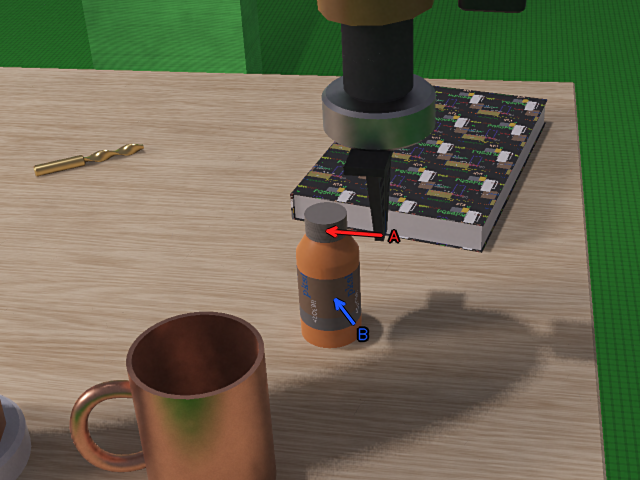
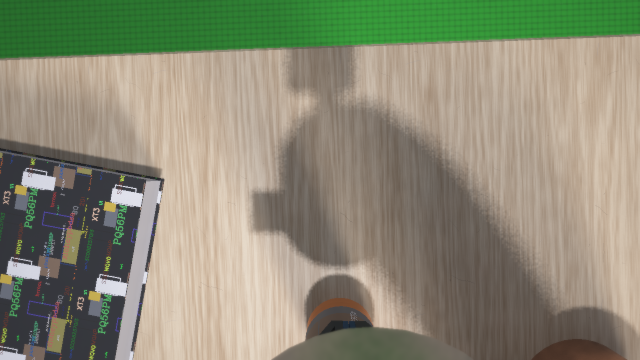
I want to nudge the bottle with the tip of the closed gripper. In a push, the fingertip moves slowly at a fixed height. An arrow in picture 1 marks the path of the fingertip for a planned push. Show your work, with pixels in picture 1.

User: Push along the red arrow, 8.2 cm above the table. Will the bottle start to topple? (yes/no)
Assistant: Center of mass: (329, 280)
Path: (381, 235) to (327, 231)
The push is 8.2 cm up, and the edge of the base is 2.1 cm past the center of mass.
Tipping takes table friction over about 0.3, and most tables have more.
Answer: yes
